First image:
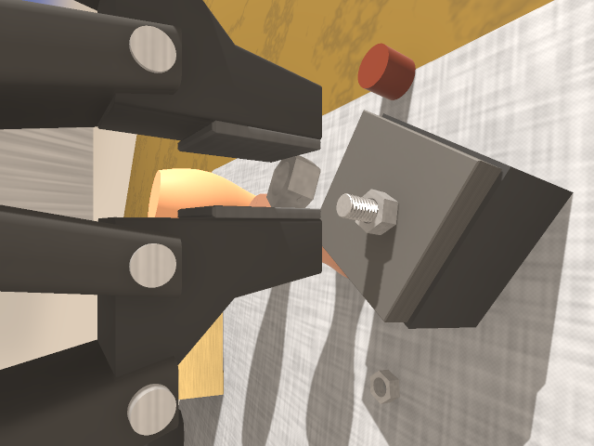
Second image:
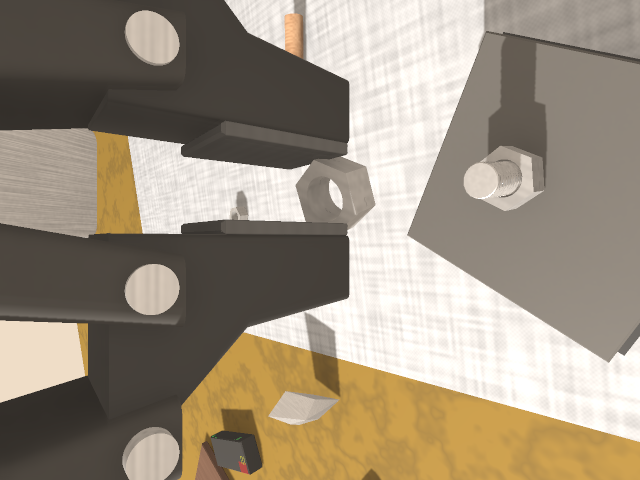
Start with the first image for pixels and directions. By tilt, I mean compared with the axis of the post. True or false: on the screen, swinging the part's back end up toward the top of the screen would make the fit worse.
True
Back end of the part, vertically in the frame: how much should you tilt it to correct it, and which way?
9°, down
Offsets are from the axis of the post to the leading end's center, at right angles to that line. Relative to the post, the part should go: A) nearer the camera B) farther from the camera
B
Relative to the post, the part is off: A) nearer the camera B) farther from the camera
A
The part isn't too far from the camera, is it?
No, it isn't.
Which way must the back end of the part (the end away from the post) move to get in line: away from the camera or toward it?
Toward it
